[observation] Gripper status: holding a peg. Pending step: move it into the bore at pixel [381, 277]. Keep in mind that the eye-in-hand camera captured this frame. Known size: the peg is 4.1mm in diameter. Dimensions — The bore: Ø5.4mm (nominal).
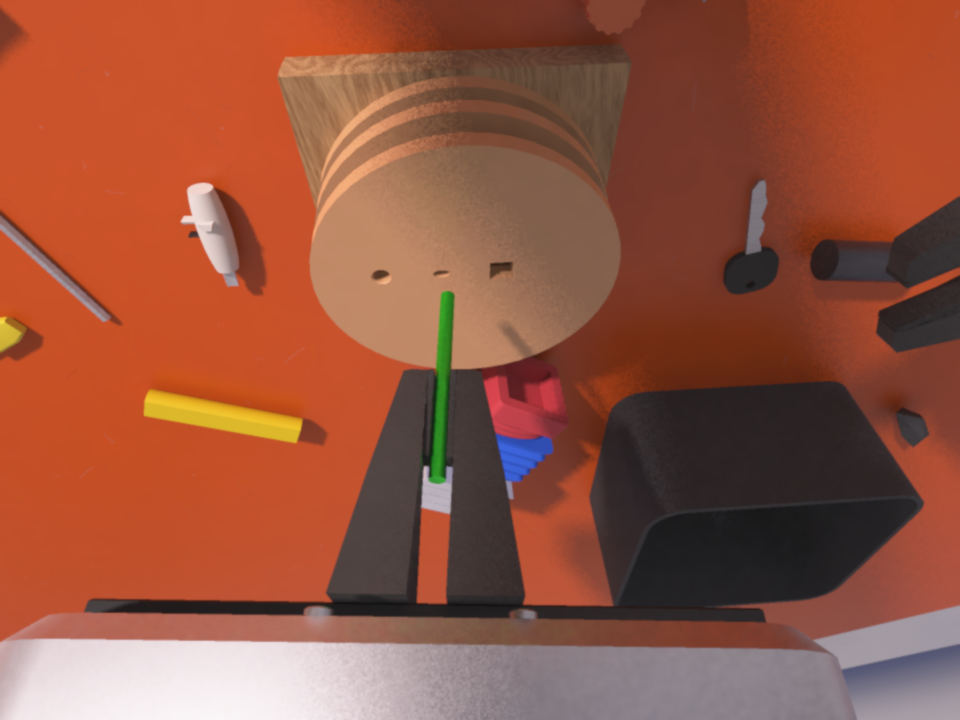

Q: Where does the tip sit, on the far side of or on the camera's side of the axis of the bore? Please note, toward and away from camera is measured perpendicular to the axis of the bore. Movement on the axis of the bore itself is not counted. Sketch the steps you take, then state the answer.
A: Tip at [447, 295], bore at [381, 277]
Gap along the axis ≈ 14.7 mm
Pushed straight in, it lands at [445, 259]
Its miss has a component of 18.2 px towards the camera
Scale that way ≈ 2.33 px/mm
Offset = 18.2 / 2.33 = 7.8 mm
Answer: Camera's side
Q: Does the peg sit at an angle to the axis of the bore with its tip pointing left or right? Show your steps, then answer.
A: Tip at [447, 295]
50 mm back along its center line: [438, 451]
If it were straight, that would be at [455, 450]
The difference has a component of 16.6 px left
At about 4.19 px/mm, that's 16.6 / 4.19 = 4.0 mm
Its back end leans asin(4.0 / 50) = 5° that way, so its tip points right
Answer: Right
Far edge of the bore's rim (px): [381, 283]
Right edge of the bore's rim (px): [390, 277]
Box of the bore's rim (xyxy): [372, 271, 390, 283]
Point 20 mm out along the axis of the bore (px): [379, 326]
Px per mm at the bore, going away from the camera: 2.3
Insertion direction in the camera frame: [-0.07, -0.81, 0.59]
